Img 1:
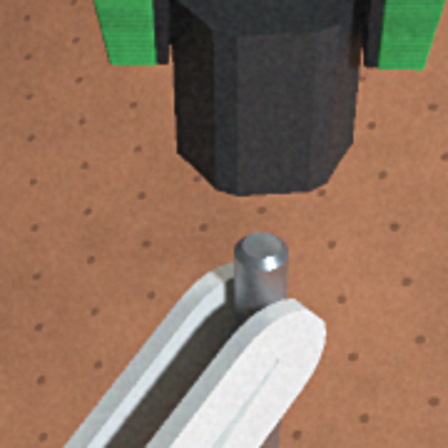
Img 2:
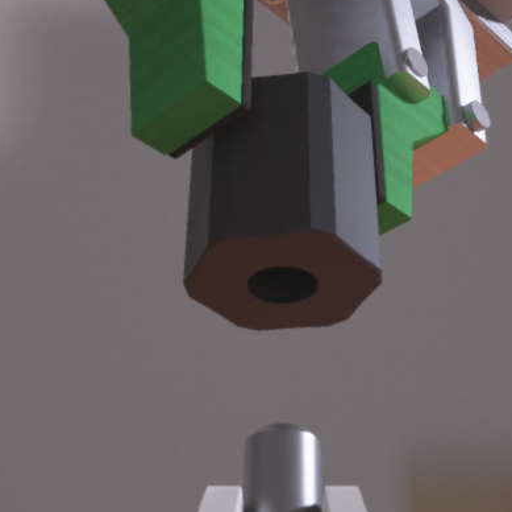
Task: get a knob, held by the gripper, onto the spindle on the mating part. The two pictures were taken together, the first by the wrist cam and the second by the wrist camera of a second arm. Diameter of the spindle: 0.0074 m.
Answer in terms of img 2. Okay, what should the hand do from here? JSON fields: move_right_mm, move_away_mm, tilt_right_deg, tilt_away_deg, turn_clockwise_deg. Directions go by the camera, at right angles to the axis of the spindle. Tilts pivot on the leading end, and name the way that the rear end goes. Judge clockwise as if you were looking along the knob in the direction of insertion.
{"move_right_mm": 0.0, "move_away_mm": 0.0, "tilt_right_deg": 0, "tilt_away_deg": 0, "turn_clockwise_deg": 0}
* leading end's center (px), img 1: (264, 143)
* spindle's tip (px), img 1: (261, 245)
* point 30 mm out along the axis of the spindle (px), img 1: (266, 52)
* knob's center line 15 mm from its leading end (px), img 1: (266, 37)
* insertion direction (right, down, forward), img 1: [0.01, 0.67, 0.74]
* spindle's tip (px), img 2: (282, 433)
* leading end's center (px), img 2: (282, 285)
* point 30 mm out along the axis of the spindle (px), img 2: (282, 189)
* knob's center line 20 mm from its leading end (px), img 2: (282, 143)
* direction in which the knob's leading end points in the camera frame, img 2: [0.00, 0.81, -0.58]
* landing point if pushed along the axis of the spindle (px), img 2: (282, 433)
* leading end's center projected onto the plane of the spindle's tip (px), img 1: (261, 245)
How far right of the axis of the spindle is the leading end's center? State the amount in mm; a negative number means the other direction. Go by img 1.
0.0
